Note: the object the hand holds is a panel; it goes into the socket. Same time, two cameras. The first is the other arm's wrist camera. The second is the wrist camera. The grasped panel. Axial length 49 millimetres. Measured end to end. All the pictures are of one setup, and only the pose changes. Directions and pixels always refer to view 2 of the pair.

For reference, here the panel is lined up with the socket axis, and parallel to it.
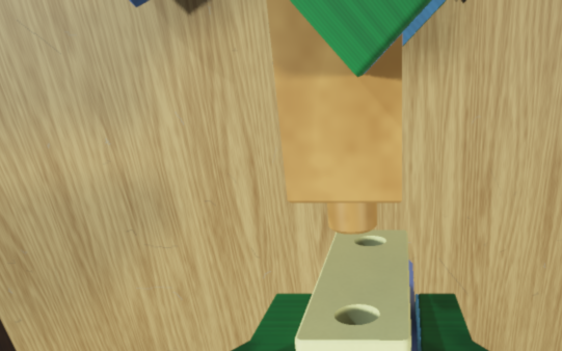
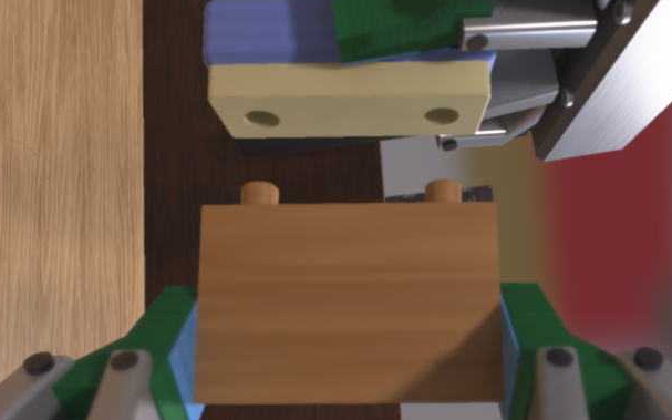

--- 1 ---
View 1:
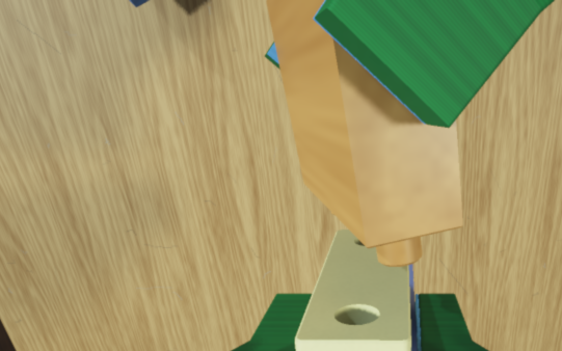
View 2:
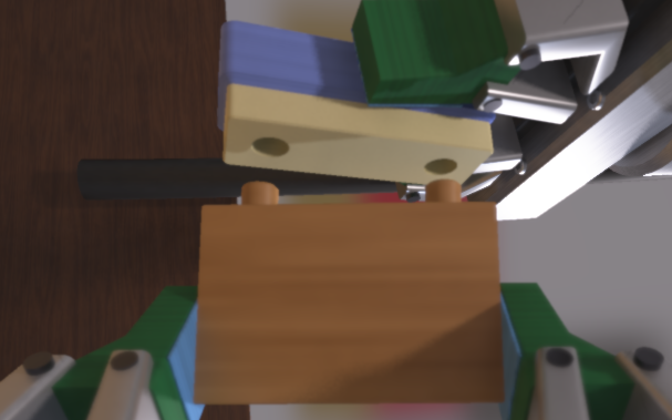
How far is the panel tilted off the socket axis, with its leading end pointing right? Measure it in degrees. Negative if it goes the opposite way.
3
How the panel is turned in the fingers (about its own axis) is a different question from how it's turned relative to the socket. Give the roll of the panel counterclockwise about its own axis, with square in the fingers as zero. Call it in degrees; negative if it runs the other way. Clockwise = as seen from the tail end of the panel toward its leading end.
0

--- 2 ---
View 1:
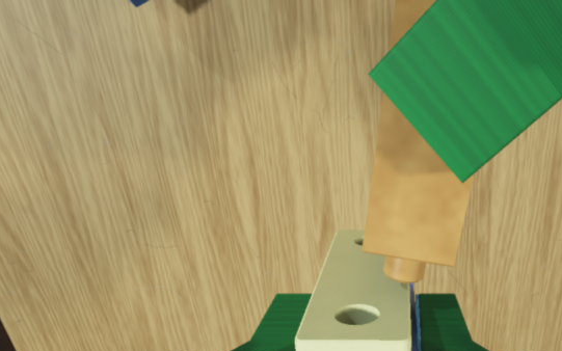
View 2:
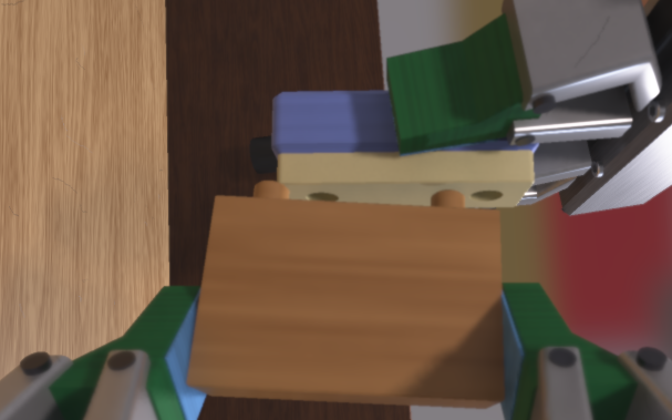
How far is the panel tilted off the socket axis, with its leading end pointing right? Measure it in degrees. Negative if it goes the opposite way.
3
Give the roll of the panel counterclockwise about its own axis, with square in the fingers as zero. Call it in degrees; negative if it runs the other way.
-2

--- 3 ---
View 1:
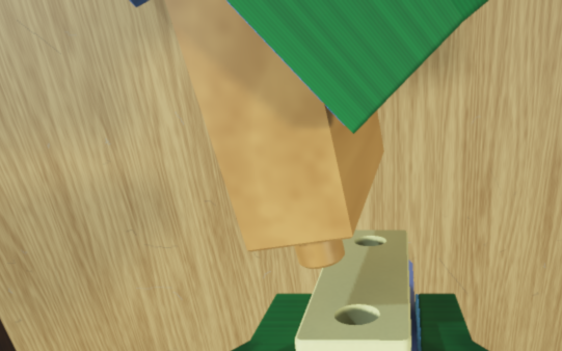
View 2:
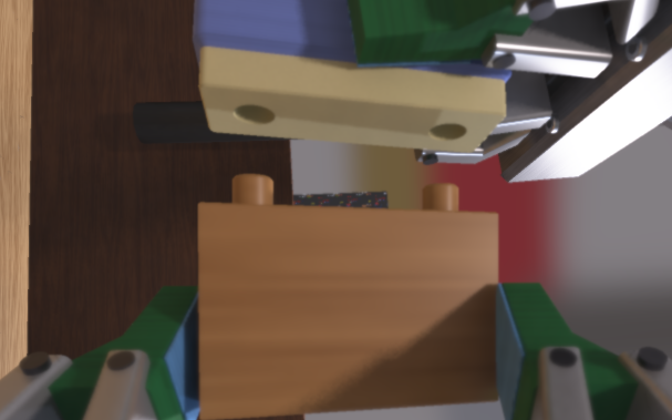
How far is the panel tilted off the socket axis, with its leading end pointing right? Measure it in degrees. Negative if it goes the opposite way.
0
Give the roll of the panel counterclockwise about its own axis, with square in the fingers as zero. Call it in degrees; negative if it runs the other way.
-15

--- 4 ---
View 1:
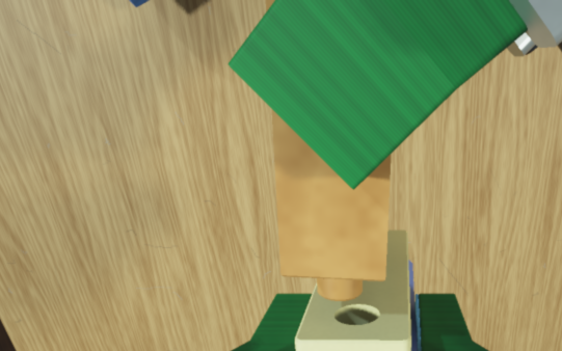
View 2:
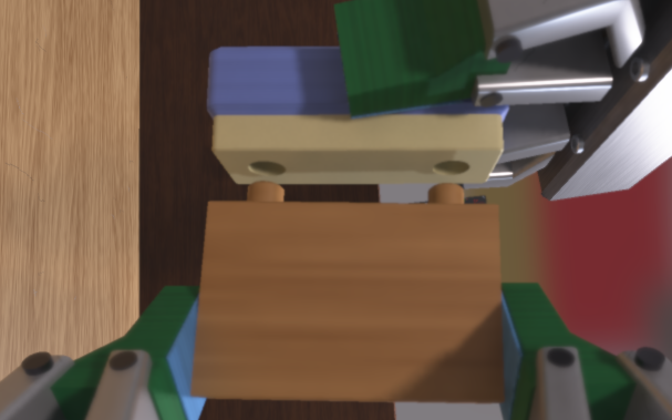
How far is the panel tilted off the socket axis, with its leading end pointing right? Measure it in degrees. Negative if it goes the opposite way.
1
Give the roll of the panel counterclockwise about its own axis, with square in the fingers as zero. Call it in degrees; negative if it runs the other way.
0
